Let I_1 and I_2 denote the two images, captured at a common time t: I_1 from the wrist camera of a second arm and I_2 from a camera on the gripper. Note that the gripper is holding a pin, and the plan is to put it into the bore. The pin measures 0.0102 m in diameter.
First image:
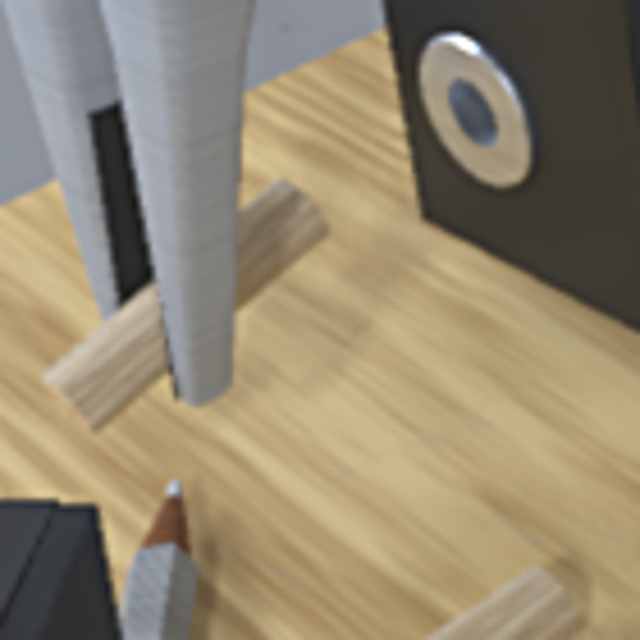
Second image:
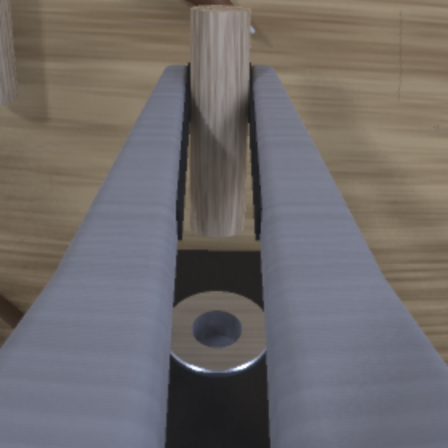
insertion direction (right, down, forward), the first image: [0.67, -0.40, 0.63]
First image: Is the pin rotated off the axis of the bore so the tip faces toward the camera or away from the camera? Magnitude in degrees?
toward, 9°
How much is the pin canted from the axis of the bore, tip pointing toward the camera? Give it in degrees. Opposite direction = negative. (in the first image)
+9
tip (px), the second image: [217, 225]
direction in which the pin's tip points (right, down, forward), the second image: [-0.01, 0.97, 0.23]
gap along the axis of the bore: 30.1 mm
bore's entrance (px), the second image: [217, 328]
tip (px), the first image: [303, 207]
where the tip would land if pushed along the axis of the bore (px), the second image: [216, 328]
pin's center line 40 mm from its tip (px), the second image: [220, 9]
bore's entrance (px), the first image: [472, 113]
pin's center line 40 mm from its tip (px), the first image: [67, 406]
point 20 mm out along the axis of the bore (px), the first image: [362, 174]
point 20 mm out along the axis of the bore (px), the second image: [217, 263]
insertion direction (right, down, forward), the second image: [0.00, 0.89, 0.46]
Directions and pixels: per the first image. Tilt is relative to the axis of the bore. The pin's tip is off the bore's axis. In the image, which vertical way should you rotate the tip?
Down
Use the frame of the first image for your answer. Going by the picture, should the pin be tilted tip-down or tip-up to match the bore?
tip-down
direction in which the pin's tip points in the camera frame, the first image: [0.64, -0.60, 0.49]
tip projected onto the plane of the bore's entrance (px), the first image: [473, 113]
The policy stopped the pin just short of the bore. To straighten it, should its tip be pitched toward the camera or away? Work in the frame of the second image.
Its tip should be pitched away from the camera.
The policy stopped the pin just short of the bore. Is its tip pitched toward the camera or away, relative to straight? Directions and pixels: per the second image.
Its tip is pitched toward the camera.
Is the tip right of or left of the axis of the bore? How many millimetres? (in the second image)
left, 0.1 mm
